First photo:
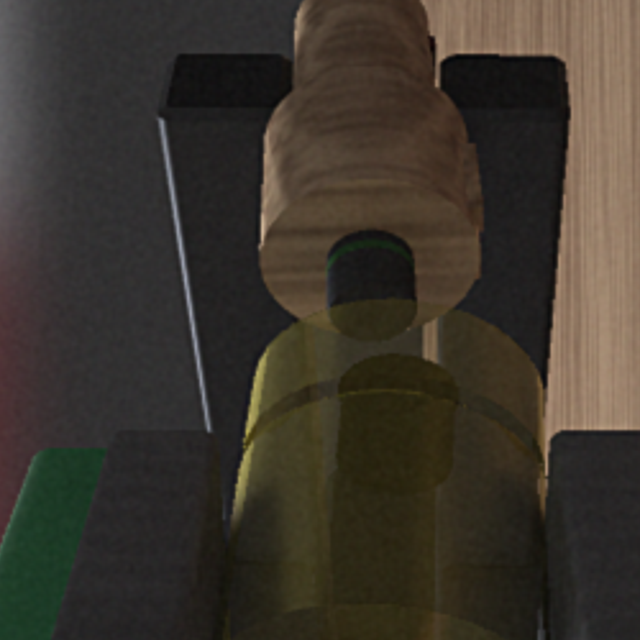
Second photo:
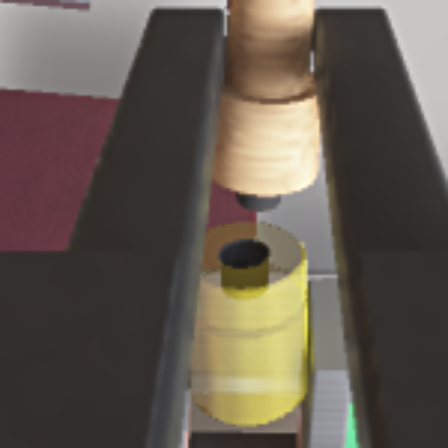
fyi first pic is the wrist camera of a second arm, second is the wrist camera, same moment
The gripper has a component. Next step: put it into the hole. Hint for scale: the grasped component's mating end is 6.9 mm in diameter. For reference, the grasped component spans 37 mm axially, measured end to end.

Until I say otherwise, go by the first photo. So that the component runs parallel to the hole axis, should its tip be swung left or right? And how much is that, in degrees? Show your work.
Tip at (372, 313)
30 mm back along its center line: (363, 72)
If it were straight, that would be at (394, 72)
The difference has a component of 30.5 px left
At about 10.98 px/mm, that's 30.5 / 10.98 = 2.8 mm
Its rear end leans asin(2.8 / 30) = 5° that way, so its tip points right
Final answer: left, 5°
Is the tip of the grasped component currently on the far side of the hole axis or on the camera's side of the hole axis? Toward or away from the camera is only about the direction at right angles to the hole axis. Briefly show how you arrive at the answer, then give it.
Tip at (372, 313), hole at (398, 394)
Gap along the axis ≈ 11.4 mm
Pushed straight in, it lands at (361, 432)
Its miss has a component of 40.5 px away from the camera
Scale that way ≈ 9.19 px/mm
Offset = 40.5 / 9.19 = 4.4 mm
Final answer: far side
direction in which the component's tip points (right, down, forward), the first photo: [0.03, 0.68, -0.74]
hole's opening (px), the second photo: (244, 253)
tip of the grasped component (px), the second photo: (258, 200)
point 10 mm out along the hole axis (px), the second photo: (242, 195)
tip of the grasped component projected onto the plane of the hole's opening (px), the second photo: (260, 268)
